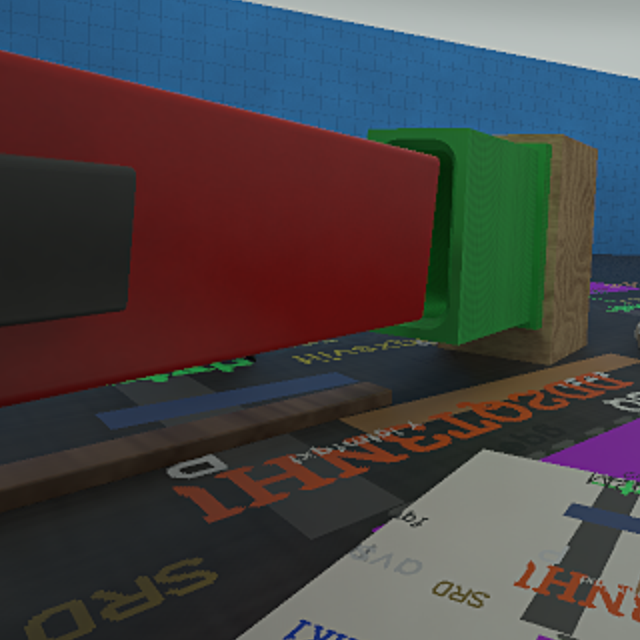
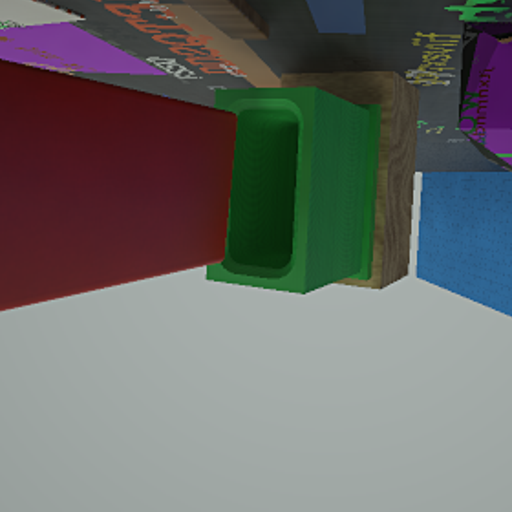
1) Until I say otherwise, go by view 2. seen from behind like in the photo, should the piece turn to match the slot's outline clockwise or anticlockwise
anticlockwise

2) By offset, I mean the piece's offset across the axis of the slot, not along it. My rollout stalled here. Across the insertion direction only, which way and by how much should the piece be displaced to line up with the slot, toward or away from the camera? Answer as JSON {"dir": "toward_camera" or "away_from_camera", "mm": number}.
{"dir": "toward_camera", "mm": 6}

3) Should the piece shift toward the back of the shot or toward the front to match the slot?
Toward the front

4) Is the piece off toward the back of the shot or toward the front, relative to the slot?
Toward the back
